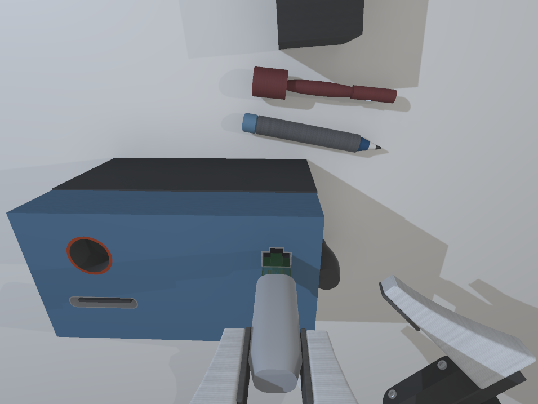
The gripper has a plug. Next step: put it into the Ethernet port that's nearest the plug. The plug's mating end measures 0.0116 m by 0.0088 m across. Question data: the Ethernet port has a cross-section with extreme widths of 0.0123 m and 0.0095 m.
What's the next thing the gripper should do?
It's lined up and straight, so slide it straight in.

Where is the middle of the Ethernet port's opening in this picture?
(276, 259)

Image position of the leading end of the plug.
(276, 263)

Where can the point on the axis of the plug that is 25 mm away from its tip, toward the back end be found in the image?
(275, 304)

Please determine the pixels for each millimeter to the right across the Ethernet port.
2.2

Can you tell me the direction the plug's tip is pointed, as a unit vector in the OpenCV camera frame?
[0.03, -0.40, 0.92]

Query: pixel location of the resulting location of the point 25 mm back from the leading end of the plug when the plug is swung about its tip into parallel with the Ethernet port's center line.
(275, 304)

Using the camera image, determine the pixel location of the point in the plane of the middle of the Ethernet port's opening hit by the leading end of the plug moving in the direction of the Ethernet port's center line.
(276, 259)

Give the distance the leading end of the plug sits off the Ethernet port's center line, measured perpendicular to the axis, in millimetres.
0
